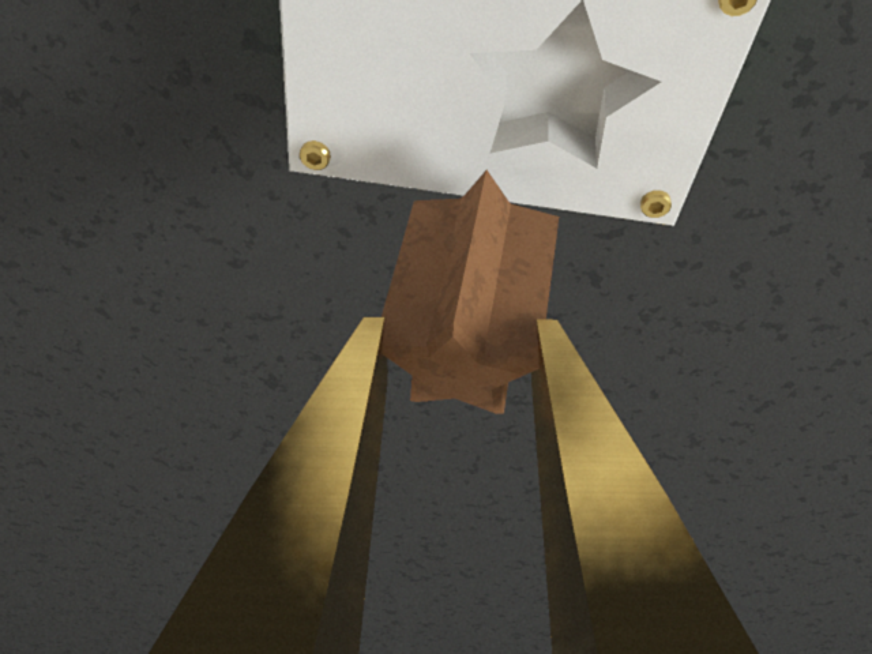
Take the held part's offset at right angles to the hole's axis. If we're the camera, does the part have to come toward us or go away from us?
toward us

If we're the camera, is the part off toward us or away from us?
away from us

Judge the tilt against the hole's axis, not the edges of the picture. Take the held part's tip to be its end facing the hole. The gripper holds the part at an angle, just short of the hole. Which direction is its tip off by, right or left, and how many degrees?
Right, 5 degrees

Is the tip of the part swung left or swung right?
It's swung right.

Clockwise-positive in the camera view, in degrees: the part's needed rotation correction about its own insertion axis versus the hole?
7°

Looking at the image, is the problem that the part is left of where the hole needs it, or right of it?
It's left of it.

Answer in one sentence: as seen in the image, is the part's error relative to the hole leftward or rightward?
Its error is leftward.

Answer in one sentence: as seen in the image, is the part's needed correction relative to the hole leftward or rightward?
Its needed correction is rightward.

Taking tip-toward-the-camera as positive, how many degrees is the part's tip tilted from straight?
6 degrees

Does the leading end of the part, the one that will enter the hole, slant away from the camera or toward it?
toward
